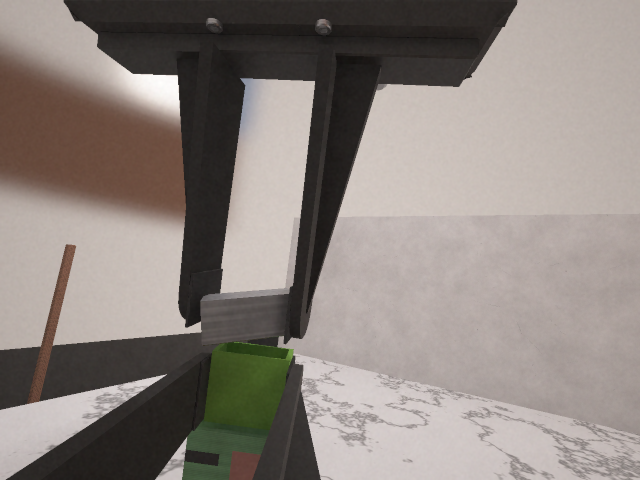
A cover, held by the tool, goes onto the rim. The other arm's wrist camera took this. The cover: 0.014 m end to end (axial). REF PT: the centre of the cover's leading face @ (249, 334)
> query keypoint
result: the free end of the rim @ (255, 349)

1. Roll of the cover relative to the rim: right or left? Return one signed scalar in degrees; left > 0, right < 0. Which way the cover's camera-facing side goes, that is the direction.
-18
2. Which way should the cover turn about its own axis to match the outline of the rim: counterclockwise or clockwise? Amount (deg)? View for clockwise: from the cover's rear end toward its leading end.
18° clockwise
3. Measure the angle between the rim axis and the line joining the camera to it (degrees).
71
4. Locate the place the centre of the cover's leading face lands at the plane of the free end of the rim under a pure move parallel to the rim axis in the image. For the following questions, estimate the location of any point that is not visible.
(247, 349)
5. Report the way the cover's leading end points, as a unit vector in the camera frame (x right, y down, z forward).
[0.04, 1.00, -0.02]
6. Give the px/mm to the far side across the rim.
1.0
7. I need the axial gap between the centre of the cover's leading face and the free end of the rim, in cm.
0.52
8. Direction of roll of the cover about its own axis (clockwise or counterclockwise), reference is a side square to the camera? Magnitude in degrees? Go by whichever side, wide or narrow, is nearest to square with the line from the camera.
2° counterclockwise
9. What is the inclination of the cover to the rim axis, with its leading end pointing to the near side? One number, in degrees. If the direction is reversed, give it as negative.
2
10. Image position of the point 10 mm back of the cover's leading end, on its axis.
(248, 304)
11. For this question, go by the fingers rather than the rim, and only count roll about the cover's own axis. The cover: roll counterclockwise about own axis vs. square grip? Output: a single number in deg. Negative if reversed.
24
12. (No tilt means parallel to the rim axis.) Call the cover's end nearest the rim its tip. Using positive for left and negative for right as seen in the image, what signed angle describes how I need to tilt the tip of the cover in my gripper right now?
9°
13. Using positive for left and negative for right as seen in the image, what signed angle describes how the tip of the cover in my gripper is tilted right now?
-9°
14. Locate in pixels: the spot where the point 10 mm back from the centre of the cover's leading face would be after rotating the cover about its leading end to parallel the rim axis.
(253, 304)
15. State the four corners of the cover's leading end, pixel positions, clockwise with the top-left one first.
(205, 333), (288, 324), (296, 334), (201, 346)
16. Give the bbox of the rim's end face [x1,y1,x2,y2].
[212, 340, 293, 360]
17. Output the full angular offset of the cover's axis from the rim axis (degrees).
9
